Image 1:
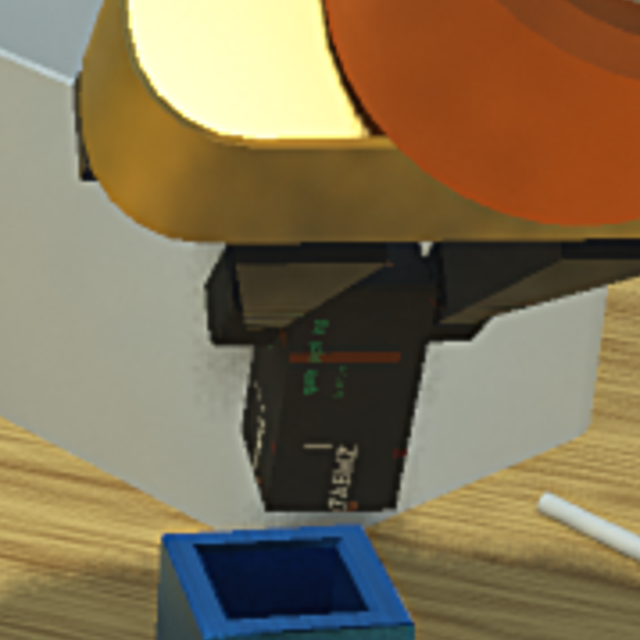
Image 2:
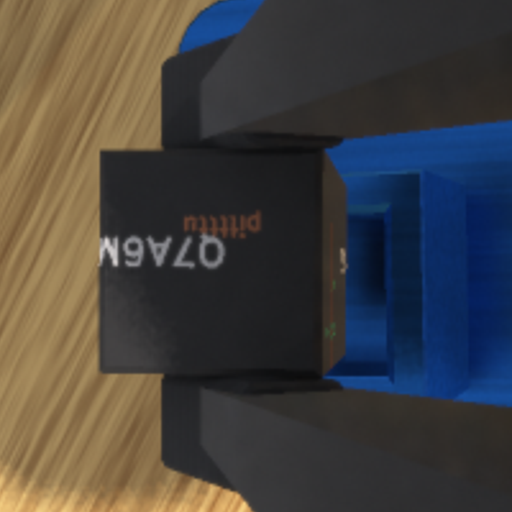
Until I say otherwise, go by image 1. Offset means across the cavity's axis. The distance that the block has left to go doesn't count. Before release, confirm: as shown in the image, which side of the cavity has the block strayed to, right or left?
Right
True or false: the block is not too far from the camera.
False
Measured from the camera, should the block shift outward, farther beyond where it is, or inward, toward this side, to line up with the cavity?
Inward
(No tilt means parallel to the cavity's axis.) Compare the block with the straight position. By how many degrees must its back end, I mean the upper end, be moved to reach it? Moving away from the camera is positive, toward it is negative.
+10°
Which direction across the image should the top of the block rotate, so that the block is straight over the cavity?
Left
